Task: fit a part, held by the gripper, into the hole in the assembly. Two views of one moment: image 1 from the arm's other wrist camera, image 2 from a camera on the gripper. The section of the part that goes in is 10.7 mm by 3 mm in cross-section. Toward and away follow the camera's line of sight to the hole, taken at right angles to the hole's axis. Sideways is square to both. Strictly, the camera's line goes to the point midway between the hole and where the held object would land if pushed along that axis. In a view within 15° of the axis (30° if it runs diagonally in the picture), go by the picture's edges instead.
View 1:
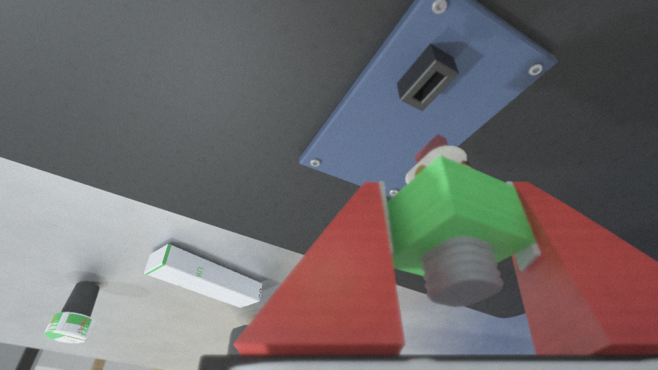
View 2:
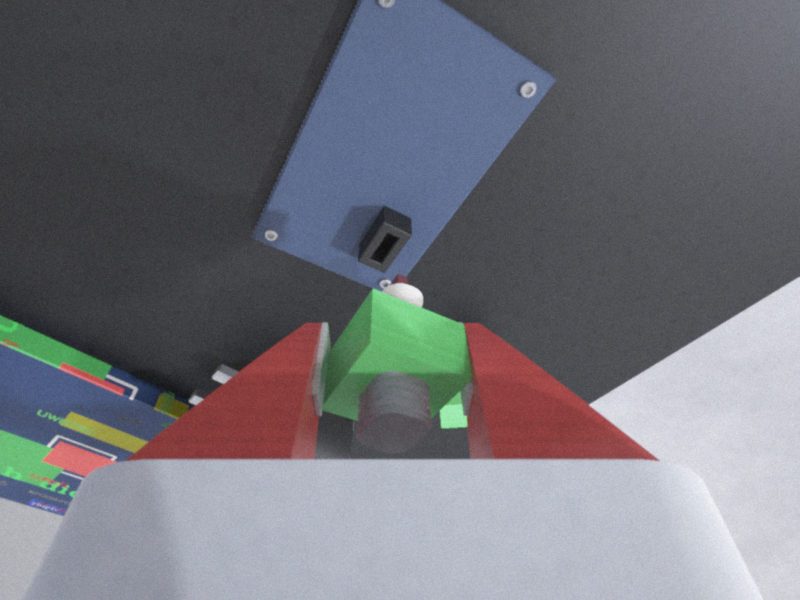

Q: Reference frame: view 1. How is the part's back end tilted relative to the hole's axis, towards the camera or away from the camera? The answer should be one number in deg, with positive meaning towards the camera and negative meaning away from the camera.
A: 0
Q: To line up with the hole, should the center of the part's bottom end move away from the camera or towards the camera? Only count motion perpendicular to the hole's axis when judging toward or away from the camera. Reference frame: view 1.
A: towards
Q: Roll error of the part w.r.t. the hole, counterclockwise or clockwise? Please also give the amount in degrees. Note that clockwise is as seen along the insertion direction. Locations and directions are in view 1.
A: counterclockwise, 1°
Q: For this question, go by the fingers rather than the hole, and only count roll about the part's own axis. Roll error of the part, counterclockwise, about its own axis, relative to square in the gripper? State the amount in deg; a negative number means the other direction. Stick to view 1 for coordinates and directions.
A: -28
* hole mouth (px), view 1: (428, 87)
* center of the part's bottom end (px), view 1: (429, 146)
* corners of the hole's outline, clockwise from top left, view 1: (436, 72), (445, 77), (421, 102), (412, 98)
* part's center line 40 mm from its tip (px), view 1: (458, 269)
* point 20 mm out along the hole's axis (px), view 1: (440, 129)
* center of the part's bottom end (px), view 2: (393, 287)
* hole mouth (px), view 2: (384, 249)
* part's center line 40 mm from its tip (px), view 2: (393, 409)
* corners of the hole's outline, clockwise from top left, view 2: (387, 233), (398, 238), (380, 264), (370, 259)
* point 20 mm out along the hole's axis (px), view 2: (383, 290)
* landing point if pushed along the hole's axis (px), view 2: (393, 239)
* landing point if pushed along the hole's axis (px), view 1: (417, 97)
